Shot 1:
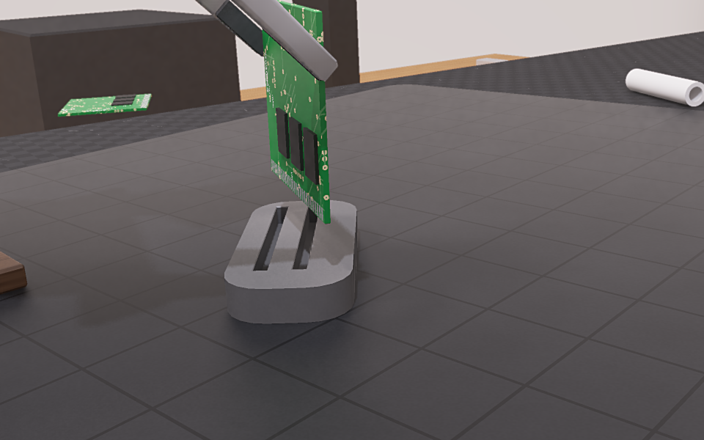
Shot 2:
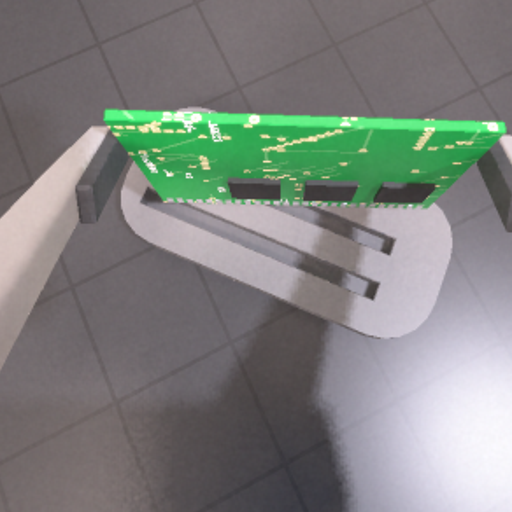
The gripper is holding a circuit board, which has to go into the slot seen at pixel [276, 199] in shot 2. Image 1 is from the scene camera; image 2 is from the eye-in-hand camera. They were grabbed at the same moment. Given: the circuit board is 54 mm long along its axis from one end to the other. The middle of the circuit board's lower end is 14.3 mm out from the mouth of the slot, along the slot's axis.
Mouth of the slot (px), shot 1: (307, 233)
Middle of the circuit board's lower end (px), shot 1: (298, 194)
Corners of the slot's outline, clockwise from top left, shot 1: (308, 205), (320, 205), (306, 268), (292, 269)
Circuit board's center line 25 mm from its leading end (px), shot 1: (293, 109)
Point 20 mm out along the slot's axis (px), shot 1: (303, 169)
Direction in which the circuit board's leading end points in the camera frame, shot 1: [0.03, 0.94, 0.34]
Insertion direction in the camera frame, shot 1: [0.04, 0.95, 0.31]
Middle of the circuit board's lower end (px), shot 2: (296, 202)
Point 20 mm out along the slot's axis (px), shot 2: (273, 178)
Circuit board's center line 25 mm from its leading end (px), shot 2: (300, 172)
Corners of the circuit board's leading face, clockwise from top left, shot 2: (168, 194), (423, 201), (423, 209), (168, 202)
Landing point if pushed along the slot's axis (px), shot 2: (296, 214)
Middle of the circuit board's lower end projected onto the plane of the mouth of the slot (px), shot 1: (301, 240)

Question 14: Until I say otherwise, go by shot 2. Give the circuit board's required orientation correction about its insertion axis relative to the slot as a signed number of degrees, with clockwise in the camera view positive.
21.2°

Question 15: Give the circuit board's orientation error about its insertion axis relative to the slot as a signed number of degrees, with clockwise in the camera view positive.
-21.2°

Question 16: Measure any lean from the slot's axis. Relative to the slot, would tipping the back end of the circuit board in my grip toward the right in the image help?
No

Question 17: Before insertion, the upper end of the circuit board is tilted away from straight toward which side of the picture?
Right

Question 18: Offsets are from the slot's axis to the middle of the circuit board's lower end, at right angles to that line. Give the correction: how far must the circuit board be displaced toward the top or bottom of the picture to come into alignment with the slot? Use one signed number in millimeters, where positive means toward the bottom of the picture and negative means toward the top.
-4 mm

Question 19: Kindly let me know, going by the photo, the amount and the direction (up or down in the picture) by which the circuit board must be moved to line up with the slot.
Up, 4 mm

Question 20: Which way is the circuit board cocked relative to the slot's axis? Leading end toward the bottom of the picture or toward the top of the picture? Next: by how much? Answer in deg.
Down, 0.2°

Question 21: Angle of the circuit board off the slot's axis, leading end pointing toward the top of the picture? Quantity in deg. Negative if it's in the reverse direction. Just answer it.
-0.2

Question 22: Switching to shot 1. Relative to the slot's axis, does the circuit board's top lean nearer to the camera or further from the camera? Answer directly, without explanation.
Nearer

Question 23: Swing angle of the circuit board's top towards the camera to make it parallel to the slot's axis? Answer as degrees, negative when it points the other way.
-1.6
